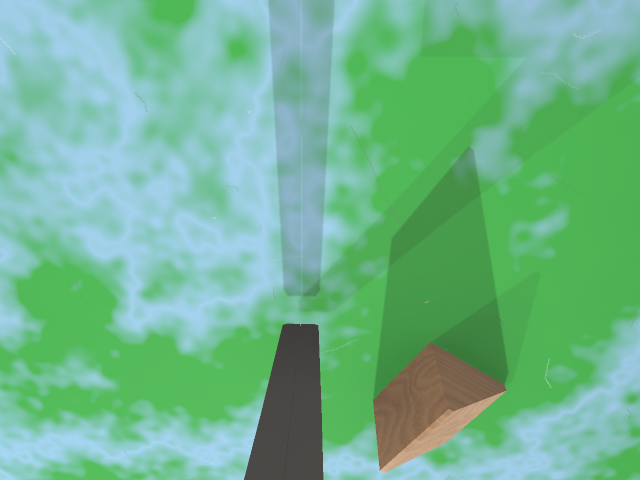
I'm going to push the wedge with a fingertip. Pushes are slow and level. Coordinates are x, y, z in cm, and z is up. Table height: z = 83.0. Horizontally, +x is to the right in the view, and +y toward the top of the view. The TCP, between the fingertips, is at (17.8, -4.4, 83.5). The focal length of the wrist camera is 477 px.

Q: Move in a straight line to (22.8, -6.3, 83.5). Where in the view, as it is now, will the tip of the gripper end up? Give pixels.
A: (432, 369)

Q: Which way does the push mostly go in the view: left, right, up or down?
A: right

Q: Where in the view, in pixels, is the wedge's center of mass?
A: (432, 409)

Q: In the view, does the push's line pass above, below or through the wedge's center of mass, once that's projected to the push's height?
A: Above it

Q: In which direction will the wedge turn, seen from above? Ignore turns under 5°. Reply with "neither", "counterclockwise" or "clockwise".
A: clockwise
